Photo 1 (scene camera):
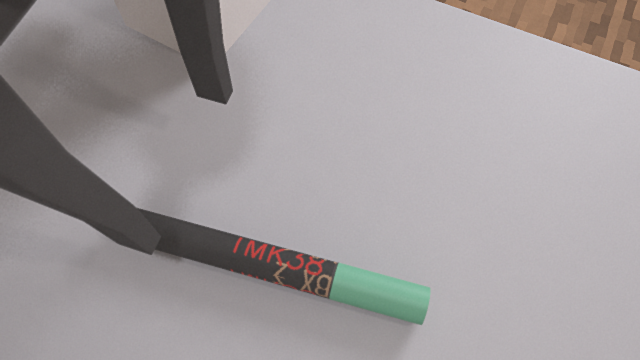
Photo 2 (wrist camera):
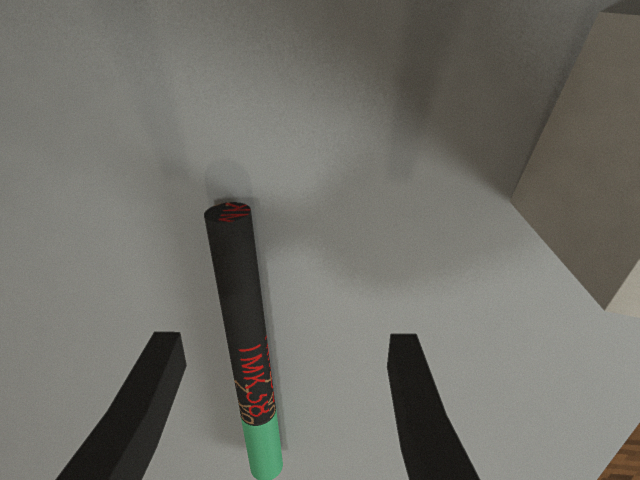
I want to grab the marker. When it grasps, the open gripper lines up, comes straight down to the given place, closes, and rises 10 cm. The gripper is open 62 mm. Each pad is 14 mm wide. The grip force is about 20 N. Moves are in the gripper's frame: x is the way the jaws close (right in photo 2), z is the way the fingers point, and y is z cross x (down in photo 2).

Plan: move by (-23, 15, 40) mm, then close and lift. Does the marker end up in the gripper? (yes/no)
yes
